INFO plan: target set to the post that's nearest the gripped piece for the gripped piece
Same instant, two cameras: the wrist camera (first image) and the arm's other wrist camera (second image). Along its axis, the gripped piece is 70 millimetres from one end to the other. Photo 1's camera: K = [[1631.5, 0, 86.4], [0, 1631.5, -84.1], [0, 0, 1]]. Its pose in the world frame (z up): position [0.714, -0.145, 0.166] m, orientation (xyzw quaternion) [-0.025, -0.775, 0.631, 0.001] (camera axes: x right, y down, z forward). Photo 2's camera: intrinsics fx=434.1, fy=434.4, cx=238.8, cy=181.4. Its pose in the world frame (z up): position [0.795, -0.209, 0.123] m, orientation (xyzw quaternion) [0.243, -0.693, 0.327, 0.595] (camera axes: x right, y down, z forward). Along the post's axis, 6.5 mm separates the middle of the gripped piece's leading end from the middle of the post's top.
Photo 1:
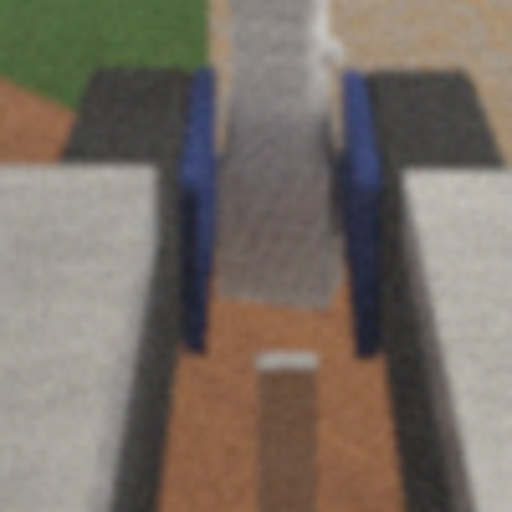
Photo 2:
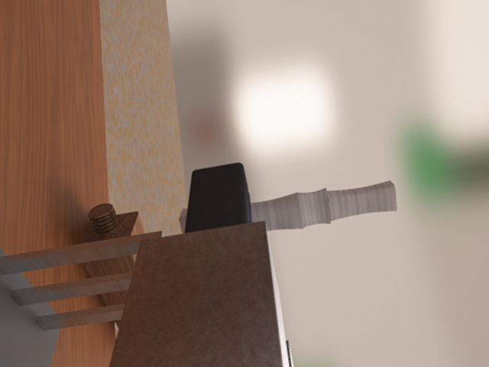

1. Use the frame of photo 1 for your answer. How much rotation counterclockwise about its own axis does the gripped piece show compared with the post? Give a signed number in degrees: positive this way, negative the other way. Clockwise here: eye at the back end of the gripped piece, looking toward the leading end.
-23.5
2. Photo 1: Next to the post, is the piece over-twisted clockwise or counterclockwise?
clockwise
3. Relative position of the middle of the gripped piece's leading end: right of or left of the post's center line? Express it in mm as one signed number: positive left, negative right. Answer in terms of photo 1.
0.6
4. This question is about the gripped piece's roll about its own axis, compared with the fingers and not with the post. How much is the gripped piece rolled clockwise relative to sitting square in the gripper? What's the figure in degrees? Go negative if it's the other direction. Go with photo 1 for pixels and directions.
14.8
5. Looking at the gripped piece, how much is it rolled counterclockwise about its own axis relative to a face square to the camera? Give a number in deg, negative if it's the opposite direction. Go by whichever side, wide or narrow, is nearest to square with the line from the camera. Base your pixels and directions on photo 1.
-14.7
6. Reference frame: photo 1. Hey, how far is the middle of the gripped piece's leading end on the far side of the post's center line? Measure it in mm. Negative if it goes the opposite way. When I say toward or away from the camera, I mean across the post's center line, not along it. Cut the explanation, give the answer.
3.3
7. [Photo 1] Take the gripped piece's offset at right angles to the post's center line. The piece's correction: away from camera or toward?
Toward the camera.
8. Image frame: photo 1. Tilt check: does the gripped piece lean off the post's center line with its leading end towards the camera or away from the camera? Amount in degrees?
0.0°
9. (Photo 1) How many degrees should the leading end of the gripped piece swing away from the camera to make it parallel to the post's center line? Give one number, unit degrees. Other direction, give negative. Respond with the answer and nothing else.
0.0
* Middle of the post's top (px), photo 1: (286, 360)
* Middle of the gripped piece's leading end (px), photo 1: (280, 289)
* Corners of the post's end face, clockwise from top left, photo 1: (254, 355), (313, 352), (318, 365), (258, 368)
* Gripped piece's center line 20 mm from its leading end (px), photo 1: (279, 111)
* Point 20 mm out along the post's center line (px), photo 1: (285, 182)
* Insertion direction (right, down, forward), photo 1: [0.03, 0.98, 0.20]
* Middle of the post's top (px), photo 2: (164, 240)
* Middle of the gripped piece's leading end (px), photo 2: (184, 229)
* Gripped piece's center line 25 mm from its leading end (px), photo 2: (257, 217)
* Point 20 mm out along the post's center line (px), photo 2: (223, 230)
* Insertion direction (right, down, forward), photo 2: [-0.98, 0.16, 0.08]
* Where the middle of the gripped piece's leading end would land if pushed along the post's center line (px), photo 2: (165, 232)
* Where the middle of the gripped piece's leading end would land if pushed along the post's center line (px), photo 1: (280, 345)
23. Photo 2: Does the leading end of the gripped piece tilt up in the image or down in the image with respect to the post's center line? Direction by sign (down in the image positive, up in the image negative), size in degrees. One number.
0.0
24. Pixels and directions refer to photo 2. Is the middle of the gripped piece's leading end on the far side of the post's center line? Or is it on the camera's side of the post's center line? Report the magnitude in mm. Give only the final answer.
2.2 mm to the far side
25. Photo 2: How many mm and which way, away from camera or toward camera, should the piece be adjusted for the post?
2.2 mm toward the camera.
